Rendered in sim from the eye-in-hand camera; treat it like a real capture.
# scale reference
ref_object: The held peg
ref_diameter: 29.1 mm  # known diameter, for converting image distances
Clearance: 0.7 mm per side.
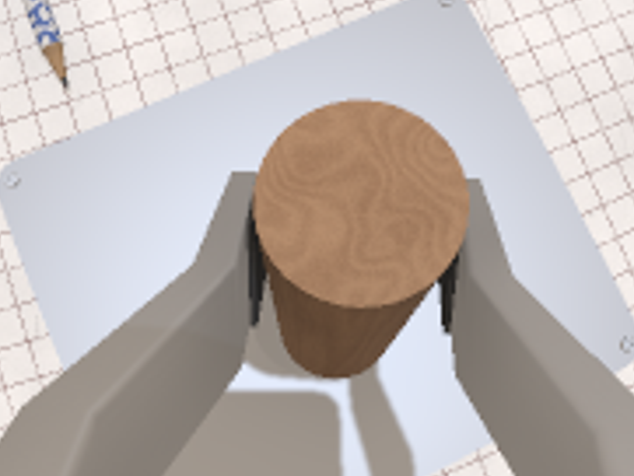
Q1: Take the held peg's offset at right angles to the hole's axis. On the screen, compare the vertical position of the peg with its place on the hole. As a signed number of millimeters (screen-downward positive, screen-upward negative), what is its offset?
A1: +2 mm
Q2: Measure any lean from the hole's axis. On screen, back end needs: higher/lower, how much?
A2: Lower, 4°
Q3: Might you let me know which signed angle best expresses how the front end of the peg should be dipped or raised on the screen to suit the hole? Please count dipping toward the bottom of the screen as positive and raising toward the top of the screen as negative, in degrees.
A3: -4°
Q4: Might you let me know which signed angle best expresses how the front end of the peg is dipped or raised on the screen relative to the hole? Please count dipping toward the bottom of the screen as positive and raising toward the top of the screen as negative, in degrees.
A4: +4°
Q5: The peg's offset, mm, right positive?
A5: 6 mm
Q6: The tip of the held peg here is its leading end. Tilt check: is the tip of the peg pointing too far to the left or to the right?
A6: right
